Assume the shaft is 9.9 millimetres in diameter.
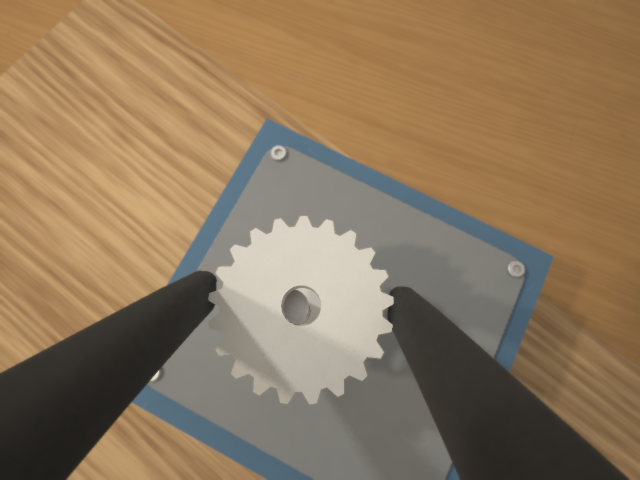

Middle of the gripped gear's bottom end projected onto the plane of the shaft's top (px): [302, 306]
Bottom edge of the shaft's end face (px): [290, 324]
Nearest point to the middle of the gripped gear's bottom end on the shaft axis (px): [290, 306]
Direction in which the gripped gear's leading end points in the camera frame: [-0.02, 0.21, 0.98]
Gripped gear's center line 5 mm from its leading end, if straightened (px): [301, 305]
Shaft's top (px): [290, 306]

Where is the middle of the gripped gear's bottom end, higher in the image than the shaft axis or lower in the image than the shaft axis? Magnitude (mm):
Lower, 0.1 mm
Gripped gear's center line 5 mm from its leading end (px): [301, 305]

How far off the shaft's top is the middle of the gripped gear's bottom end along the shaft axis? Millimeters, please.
Unclear from nearly end-on: probably 0 to 8 mm. A look from the side would help.

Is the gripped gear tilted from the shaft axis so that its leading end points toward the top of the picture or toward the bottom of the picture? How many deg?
0.0°
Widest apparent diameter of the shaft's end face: 36 px
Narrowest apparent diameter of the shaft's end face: 35 px

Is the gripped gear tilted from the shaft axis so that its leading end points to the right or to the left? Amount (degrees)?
0.0°
